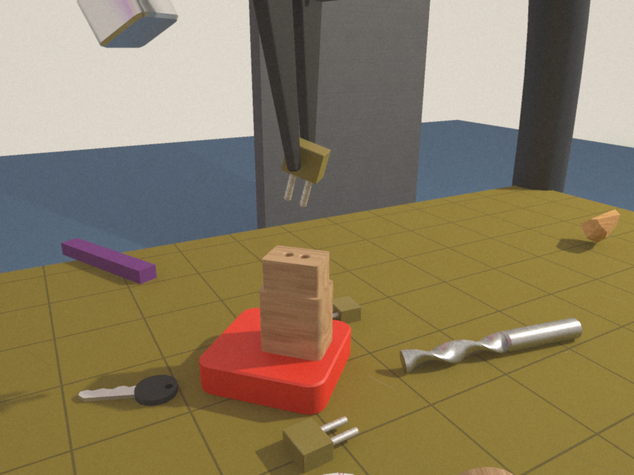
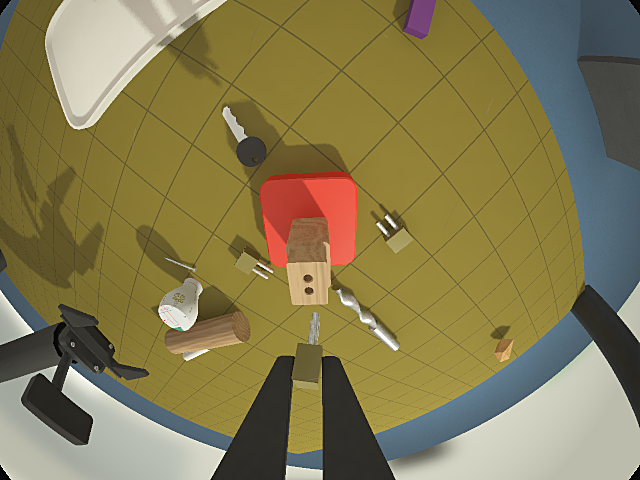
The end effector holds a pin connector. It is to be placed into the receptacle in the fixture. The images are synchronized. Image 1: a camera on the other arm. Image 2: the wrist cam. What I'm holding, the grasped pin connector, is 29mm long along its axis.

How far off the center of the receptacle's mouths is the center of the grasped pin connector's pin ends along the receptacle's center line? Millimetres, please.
24.8 mm
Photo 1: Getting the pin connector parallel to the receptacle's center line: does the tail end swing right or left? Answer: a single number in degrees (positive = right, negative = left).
-13
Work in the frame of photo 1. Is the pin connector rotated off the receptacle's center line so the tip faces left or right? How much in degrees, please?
13 deg left
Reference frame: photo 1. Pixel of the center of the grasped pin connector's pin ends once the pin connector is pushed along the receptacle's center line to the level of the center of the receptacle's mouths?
(295, 251)
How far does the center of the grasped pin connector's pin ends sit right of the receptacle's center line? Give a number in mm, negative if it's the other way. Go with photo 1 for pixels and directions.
-0.3
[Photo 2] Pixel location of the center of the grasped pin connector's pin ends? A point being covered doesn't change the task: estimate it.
(316, 318)
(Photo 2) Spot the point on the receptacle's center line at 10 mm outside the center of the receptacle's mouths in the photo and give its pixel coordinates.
(307, 298)
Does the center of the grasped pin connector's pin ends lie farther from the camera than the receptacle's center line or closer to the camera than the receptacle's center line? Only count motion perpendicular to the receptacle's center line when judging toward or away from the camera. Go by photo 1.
Farther
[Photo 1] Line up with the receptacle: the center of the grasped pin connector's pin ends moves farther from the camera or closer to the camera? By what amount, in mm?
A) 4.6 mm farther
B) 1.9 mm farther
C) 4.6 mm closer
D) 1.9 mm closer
C
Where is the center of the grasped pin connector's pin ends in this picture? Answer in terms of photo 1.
(295, 201)
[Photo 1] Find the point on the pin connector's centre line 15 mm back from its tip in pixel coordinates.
(302, 173)
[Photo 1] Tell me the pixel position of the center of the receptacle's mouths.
(296, 255)
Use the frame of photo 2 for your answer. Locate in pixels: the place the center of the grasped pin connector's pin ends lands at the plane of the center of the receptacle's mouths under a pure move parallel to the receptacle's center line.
(316, 281)
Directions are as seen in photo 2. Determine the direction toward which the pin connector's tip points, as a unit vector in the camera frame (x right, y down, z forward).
[0.12, -0.71, 0.69]
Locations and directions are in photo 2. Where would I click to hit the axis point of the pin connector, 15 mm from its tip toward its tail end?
(311, 352)
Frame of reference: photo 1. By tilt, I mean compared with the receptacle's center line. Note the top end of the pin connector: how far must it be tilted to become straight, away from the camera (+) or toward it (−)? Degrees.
13°
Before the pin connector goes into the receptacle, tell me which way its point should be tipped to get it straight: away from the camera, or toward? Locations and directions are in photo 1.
Toward
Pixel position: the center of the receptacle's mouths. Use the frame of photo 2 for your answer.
(308, 285)
